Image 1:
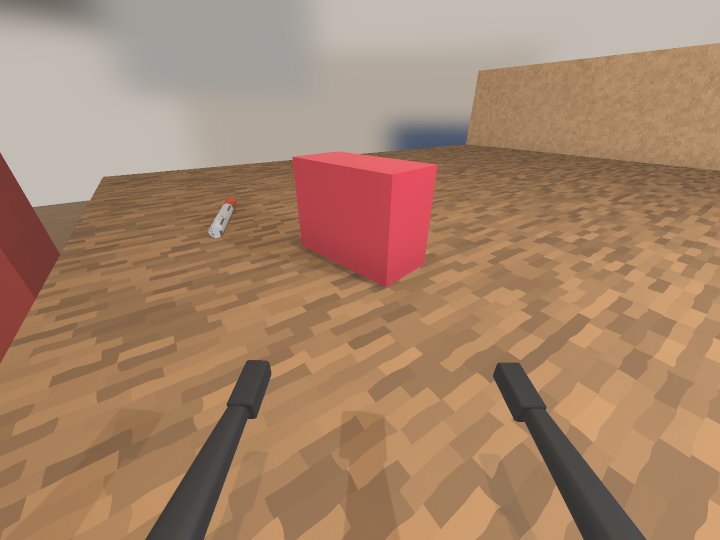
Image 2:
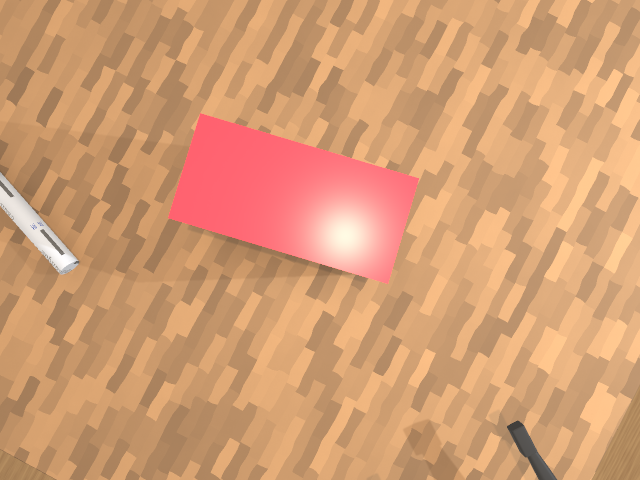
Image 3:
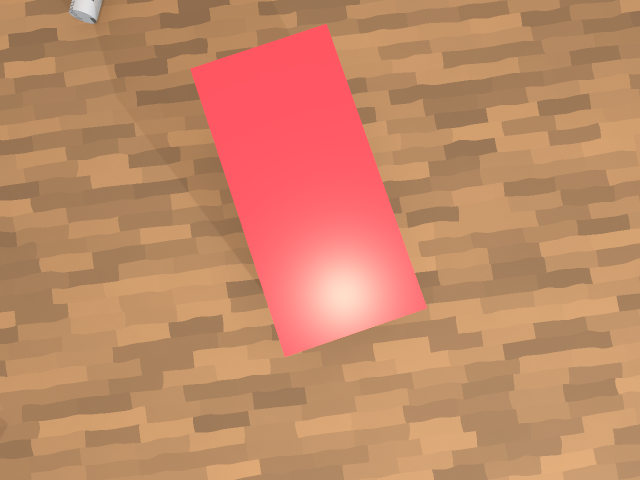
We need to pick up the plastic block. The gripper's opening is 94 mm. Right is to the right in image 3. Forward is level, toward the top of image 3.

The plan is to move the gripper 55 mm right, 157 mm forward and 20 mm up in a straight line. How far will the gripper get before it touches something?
About 151 mm
